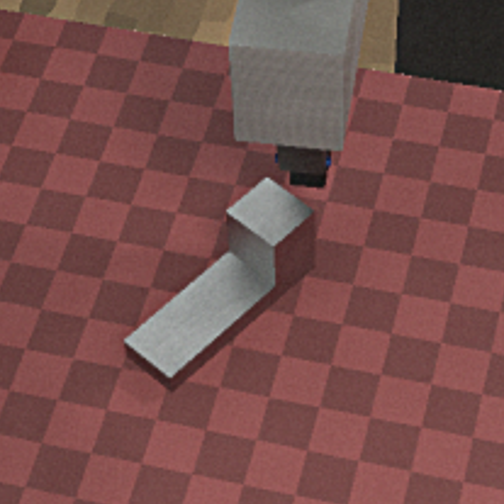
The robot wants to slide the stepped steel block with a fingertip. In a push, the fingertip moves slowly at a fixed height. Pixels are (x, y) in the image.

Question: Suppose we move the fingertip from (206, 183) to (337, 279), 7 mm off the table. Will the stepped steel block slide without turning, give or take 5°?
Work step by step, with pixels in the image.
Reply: In the image, it goes mostly right.
The center of mass is at (241, 274). Projected to the push's height, it's at (242, 283).
The push's line passes above the center of mass.
Pushing right, above the center of mass, turns it clockwise.
Answer: No
